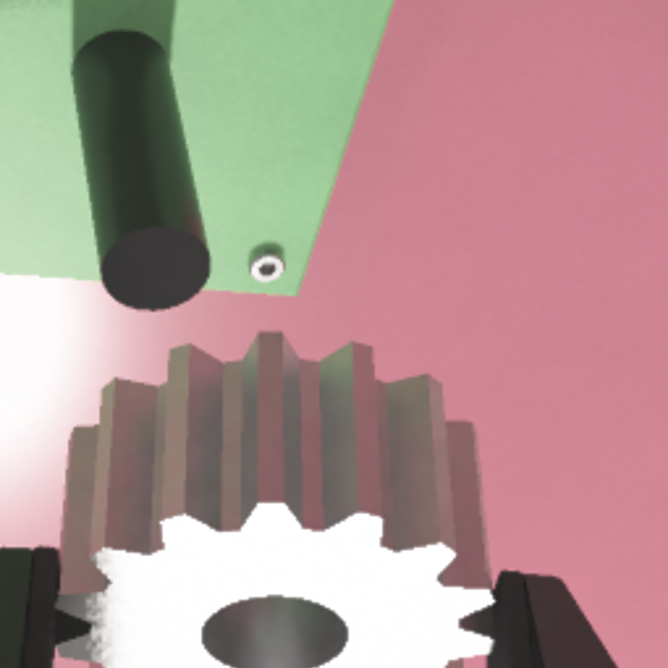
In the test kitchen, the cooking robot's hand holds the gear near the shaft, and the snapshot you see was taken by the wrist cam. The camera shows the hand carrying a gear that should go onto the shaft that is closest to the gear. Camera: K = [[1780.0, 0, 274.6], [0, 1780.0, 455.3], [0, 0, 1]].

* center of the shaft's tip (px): (156, 269)
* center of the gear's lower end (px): (273, 470)
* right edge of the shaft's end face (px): (210, 258)
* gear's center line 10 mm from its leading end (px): (274, 578)
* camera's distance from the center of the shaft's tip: 16.8 cm
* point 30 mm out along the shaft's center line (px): (198, 509)
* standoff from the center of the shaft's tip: 35 mm
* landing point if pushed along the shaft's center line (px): (211, 186)
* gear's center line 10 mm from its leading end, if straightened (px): (295, 570)
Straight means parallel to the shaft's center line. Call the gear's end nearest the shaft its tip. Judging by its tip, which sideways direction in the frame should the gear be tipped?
Left
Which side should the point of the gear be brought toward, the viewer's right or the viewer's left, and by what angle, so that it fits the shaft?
The viewer's left, 9.4°
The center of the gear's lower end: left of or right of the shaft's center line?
right
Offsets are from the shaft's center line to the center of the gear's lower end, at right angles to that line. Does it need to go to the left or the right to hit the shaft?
left
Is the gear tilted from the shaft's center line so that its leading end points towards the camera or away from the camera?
towards
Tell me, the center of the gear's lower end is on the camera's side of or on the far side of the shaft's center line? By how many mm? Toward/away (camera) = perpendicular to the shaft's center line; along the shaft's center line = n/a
9 mm to the camera's side
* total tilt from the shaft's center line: 10.0°
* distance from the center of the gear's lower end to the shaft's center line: 11 mm
